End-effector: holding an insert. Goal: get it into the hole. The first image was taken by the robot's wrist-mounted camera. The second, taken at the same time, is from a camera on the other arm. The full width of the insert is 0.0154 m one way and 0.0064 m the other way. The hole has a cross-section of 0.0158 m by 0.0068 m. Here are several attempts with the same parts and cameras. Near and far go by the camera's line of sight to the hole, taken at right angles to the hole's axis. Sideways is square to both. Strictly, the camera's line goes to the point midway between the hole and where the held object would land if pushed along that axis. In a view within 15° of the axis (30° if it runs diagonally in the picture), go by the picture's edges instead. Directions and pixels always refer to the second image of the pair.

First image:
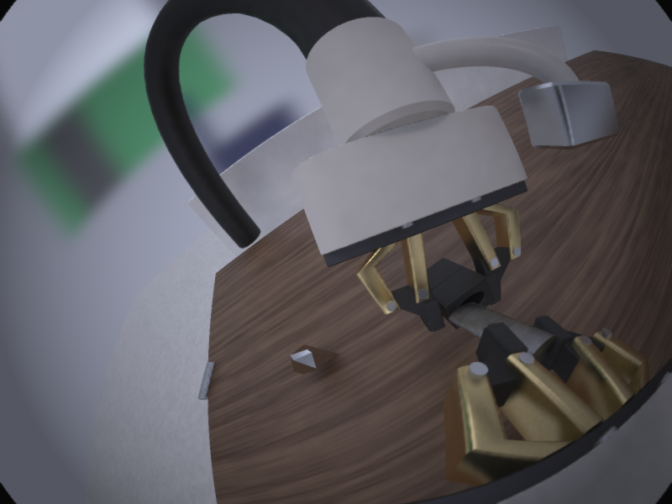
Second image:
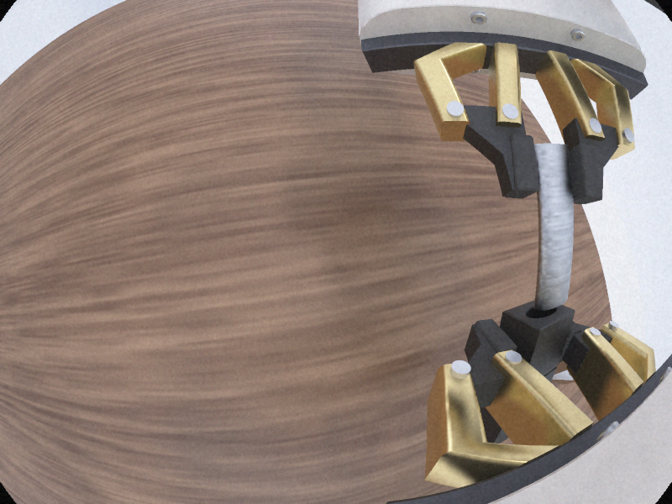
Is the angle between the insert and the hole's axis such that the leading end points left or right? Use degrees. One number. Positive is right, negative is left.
4
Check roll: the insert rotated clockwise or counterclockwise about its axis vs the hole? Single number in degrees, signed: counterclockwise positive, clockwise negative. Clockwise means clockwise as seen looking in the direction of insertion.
-13
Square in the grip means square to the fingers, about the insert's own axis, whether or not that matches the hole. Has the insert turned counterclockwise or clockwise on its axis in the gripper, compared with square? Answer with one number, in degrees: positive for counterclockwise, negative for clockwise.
22
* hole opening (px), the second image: (542,310)

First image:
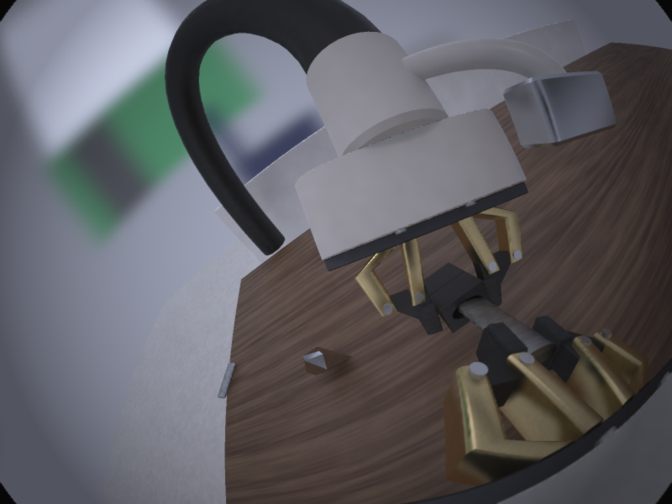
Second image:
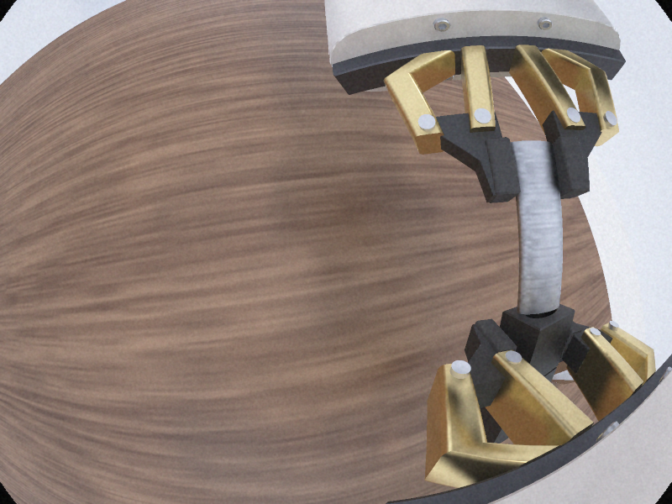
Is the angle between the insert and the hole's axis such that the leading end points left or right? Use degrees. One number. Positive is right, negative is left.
7
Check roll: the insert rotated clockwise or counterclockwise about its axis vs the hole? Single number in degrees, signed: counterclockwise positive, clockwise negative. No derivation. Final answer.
-27
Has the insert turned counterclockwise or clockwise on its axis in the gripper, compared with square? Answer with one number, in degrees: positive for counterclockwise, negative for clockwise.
9
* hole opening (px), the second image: (542,310)
